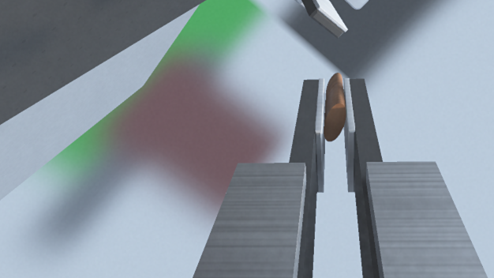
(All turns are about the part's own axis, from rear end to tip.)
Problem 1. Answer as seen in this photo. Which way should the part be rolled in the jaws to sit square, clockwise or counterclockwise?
counterclockwise
